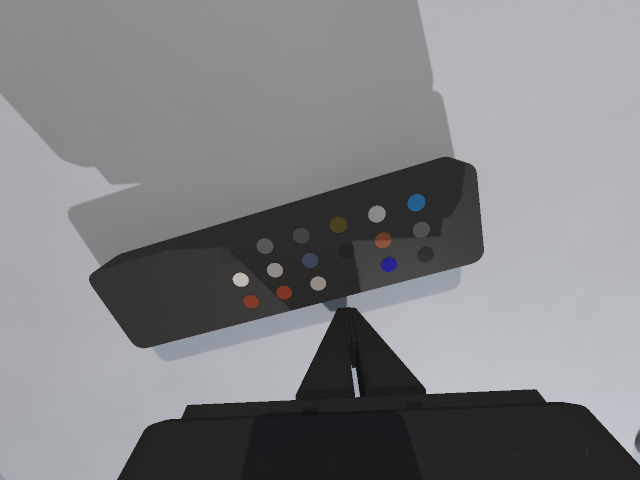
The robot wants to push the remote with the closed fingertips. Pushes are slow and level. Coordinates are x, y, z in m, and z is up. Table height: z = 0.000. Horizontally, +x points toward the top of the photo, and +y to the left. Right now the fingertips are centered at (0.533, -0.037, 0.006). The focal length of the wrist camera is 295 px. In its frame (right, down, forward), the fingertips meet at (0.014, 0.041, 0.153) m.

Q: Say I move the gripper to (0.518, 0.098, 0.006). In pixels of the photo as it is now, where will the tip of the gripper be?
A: (95, 344)

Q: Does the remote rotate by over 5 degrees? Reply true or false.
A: false
